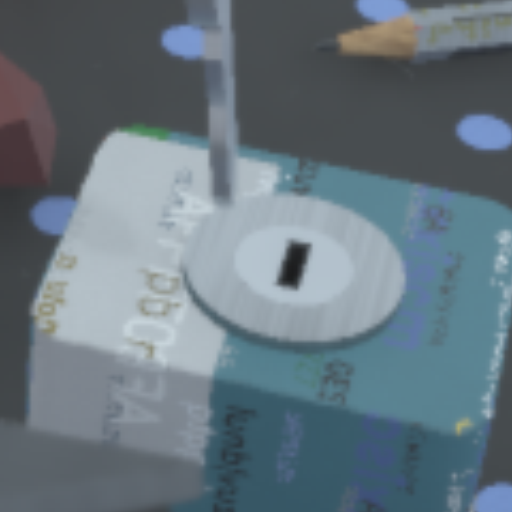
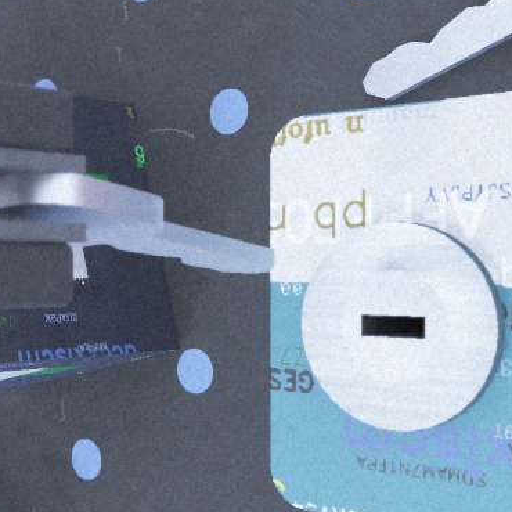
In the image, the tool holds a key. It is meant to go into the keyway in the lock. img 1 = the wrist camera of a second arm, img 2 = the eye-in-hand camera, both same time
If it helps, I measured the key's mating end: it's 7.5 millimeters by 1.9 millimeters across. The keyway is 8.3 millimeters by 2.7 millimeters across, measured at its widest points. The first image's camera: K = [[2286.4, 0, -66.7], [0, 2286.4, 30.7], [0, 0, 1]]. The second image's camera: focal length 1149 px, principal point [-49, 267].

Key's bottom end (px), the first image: [225, 200]
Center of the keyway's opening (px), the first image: [293, 265]
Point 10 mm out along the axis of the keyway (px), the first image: [303, 197]
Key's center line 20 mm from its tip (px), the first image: [217, 47]
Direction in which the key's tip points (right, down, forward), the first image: [0.11, 0.83, 0.54]
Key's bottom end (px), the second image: [261, 264]
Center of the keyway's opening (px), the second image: [392, 326]
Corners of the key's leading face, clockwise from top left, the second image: [253, 257], [270, 255], [270, 271], [253, 273]
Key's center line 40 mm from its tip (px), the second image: [16, 206]
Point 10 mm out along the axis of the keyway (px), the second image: [347, 329]
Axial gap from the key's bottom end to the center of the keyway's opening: 14.3 mm
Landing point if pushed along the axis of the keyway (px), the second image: [329, 264]
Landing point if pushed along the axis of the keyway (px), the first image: [213, 298]

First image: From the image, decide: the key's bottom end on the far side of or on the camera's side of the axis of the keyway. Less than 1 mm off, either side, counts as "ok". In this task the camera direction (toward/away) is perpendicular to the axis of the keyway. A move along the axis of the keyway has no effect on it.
Camera's side

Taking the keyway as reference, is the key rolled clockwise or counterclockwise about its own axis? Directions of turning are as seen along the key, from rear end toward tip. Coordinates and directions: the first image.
Counterclockwise

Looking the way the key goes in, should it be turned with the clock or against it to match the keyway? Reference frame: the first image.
With it

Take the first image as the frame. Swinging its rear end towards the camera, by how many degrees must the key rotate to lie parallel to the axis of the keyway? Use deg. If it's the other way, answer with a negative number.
+1

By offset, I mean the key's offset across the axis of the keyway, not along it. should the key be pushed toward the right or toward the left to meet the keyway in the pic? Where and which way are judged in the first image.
toward the right

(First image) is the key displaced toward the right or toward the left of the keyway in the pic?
toward the left

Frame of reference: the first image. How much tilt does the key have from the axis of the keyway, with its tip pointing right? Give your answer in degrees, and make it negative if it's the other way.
+8

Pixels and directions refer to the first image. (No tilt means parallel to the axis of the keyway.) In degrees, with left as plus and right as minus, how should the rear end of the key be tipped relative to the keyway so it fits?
-8°

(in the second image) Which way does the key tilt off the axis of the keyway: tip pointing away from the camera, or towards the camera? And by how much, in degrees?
Away, 1 degree
